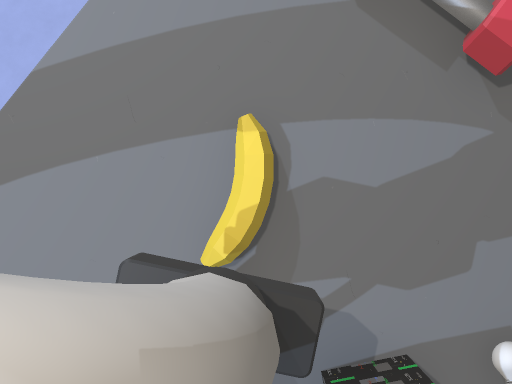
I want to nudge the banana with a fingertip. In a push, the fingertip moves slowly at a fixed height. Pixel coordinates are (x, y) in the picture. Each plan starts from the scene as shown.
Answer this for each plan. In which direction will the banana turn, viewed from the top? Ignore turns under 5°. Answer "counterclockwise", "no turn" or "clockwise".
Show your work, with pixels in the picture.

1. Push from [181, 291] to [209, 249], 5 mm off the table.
Center of mass: [244, 195]
The line of the push goes through the center of mass.
That leaves almost no lever to turn it.
Answer: no turn

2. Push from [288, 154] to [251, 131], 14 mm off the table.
Center of mass: [244, 195]
Looking along the push, its line passes 47 mm right of the center of mass.
Pushing on the right turns it counterclockwise.
Answer: counterclockwise

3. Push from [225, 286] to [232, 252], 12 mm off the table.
Center of mass: [244, 195]
The line of the push goes through the center of mass.
That leaves almost no lever to turn it.
Answer: no turn
